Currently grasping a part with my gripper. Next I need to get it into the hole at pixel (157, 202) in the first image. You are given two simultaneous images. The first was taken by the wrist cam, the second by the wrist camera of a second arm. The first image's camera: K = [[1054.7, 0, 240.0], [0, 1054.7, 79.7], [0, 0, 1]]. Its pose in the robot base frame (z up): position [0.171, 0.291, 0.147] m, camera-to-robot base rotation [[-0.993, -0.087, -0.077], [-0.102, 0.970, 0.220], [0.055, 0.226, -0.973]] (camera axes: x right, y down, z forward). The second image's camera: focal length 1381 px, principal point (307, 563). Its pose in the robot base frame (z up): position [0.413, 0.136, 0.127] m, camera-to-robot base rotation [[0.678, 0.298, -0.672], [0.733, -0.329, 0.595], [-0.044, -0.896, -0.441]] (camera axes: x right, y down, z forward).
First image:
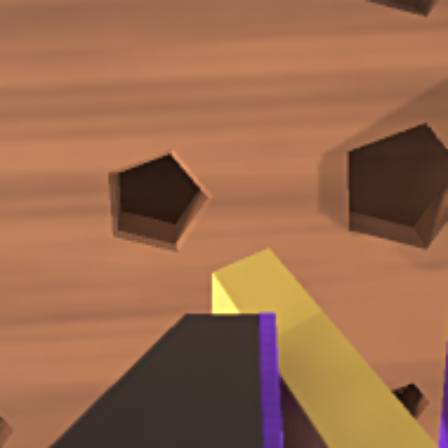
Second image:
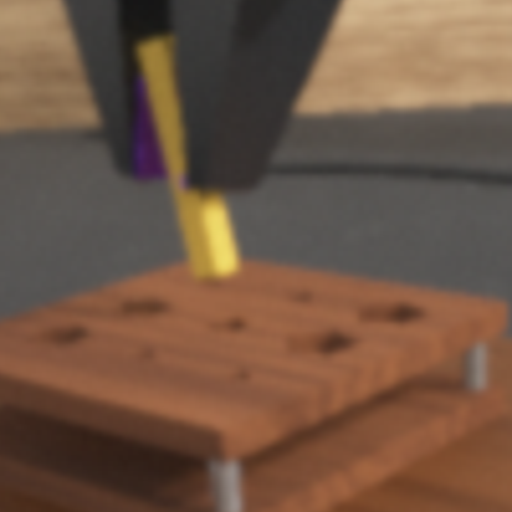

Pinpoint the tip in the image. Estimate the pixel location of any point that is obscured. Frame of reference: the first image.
(251, 294)

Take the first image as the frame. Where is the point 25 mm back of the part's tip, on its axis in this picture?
(339, 416)

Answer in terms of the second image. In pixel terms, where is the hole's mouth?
(226, 324)

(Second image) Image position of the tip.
(215, 275)

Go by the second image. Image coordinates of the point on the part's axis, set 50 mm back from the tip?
(162, 54)

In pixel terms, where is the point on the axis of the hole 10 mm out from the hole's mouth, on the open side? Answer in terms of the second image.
(223, 281)

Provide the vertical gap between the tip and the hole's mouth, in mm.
9 mm

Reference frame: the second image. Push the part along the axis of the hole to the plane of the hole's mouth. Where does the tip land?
(218, 310)

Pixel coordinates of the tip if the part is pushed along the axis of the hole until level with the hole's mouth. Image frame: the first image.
(246, 262)

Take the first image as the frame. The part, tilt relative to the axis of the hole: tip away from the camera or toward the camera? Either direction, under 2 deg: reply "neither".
neither

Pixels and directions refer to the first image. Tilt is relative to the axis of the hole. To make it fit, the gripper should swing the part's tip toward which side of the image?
Right

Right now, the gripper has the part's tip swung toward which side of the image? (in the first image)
Left

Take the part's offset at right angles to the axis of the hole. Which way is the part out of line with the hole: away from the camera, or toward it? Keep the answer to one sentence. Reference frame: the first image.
It is out of line away from the camera.

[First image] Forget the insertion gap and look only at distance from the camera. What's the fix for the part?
Move it toward the camera.

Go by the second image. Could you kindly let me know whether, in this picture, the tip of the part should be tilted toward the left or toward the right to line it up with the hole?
The tip should be tilted toward the left.
